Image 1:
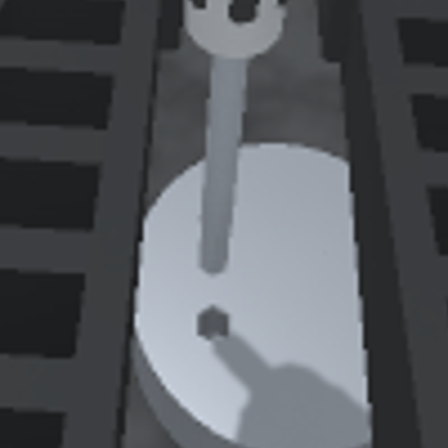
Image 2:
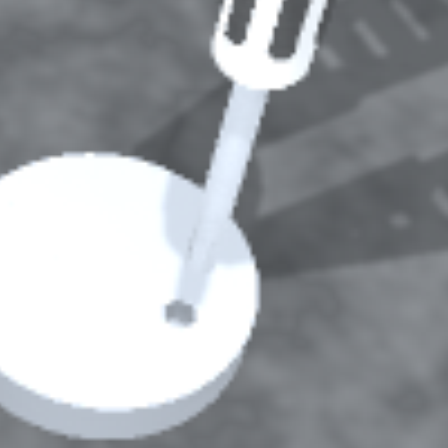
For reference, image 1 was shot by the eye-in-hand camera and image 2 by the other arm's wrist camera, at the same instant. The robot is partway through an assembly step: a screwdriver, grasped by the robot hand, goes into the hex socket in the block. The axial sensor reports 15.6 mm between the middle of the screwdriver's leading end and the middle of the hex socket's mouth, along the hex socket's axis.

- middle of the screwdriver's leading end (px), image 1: (212, 262)
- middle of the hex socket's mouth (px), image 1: (213, 323)
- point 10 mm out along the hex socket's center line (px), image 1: (217, 284)
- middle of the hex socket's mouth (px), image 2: (180, 312)
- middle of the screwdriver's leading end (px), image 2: (199, 264)
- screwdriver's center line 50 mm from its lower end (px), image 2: (259, 61)
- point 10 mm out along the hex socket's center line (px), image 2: (189, 279)
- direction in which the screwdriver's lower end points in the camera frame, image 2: [-0.04, 0.52, 0.85]
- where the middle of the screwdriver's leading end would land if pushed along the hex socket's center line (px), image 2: (184, 317)
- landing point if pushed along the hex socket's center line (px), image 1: (207, 324)
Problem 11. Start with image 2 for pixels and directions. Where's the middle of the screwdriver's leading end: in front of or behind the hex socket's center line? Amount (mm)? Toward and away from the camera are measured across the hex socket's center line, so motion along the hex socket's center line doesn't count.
in front, 1 mm
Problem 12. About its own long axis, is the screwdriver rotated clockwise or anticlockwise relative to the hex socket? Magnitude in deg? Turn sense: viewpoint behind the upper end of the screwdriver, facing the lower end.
Unclear from this view: somewhere between 10 degrees clockwise and 24 degrees anticlockwise. I'd look again from closer, or from another side.
